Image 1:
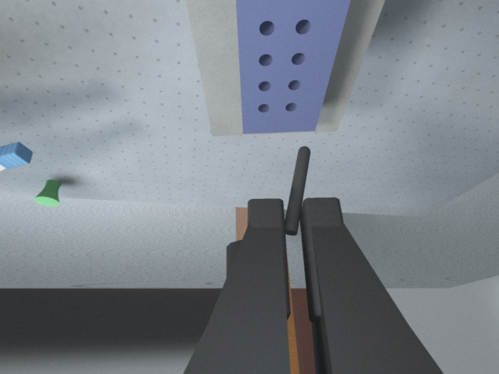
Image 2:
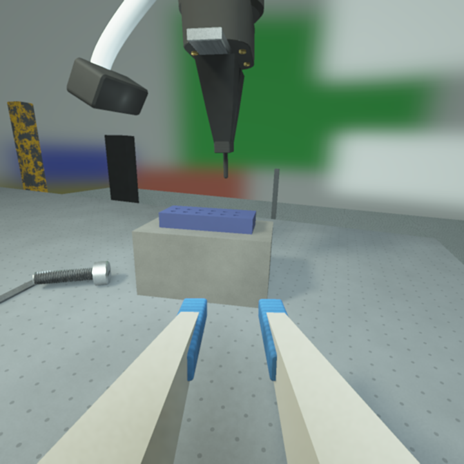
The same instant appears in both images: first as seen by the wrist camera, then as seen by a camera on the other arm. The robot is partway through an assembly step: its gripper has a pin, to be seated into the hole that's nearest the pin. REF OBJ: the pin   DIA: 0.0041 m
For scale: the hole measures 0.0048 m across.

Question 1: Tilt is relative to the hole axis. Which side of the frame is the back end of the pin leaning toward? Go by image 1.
Left
